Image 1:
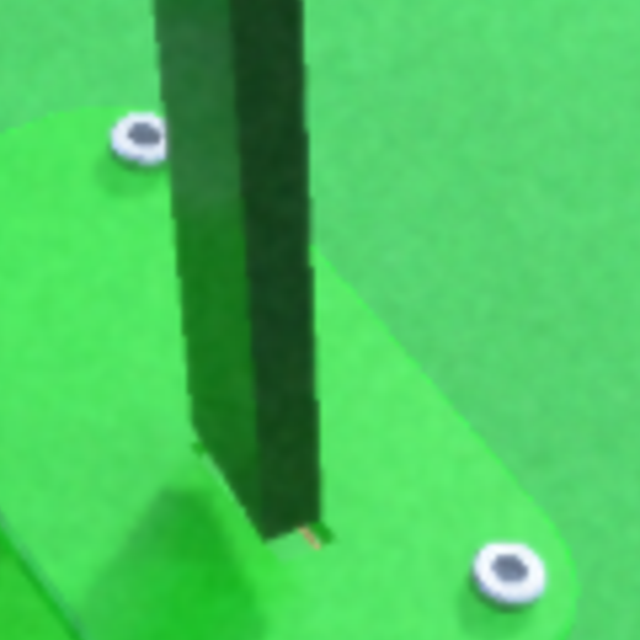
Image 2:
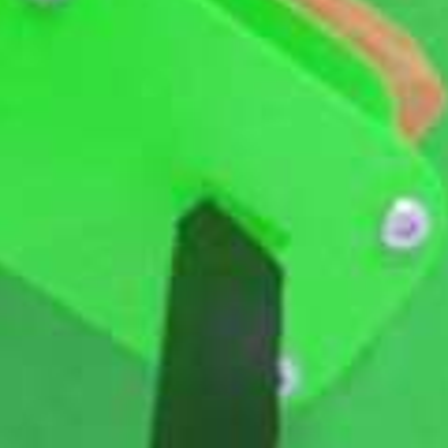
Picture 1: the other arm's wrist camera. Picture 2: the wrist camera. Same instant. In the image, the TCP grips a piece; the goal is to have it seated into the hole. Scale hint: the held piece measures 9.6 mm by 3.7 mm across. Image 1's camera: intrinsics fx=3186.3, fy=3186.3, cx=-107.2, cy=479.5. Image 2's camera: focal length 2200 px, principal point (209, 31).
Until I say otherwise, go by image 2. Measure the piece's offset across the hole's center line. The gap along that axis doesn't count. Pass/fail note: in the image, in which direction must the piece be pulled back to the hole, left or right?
Right
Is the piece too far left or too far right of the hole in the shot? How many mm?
Left, 0.8 mm
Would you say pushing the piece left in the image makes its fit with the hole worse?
Yes
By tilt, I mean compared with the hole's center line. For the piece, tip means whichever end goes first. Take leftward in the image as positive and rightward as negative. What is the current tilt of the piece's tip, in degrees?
-12°
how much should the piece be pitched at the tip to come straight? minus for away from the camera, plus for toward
-3°
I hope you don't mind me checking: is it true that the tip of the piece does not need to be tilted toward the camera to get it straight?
Yes
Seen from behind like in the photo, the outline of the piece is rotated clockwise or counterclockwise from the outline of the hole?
clockwise
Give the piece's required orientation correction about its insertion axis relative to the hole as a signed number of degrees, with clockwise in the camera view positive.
-8°
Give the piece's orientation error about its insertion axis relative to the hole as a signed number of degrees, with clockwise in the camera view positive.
8°
